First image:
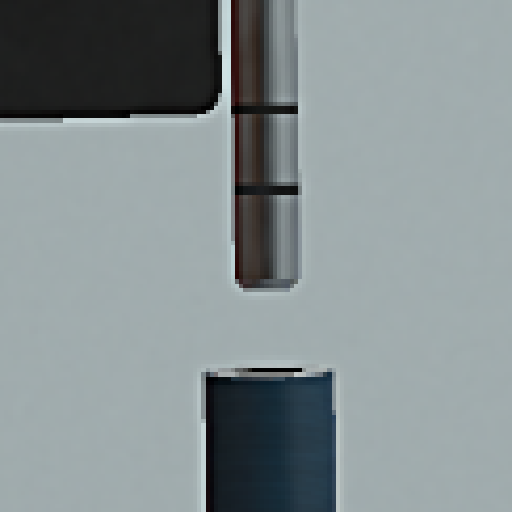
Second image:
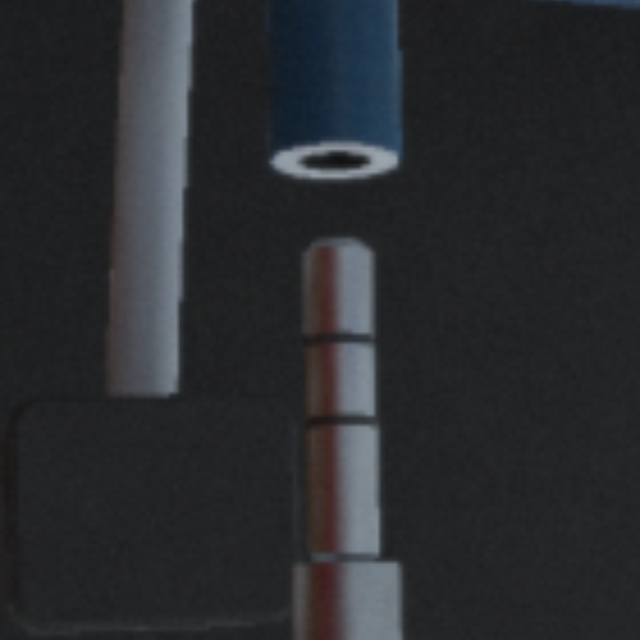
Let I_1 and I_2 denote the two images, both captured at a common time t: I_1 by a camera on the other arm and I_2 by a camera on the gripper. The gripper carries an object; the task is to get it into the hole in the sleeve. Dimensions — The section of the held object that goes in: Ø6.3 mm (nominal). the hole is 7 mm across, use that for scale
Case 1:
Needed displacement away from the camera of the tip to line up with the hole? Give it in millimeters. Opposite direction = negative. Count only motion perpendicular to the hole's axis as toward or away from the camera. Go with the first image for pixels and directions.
0.0
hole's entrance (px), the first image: (269,371)
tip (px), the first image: (267,288)
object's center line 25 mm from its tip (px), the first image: (263,26)
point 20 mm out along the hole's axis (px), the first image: (265,161)
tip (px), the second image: (337,243)
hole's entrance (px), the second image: (335,161)
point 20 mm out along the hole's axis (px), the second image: (340,371)
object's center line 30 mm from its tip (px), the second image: (344,565)
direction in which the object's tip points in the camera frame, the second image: [-0.03, -0.99, 0.13]
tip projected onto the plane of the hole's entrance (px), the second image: (335,161)
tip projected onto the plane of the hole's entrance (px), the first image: (269,371)
